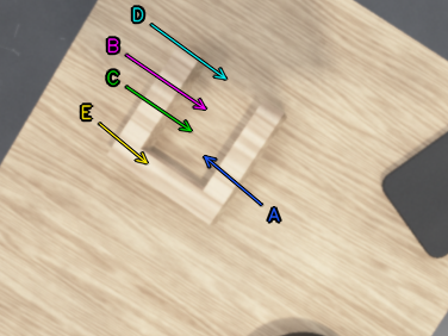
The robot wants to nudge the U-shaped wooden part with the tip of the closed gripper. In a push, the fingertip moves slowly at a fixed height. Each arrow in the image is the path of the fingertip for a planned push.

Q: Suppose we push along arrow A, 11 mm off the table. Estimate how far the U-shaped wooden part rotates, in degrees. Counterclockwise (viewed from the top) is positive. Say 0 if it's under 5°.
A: 0
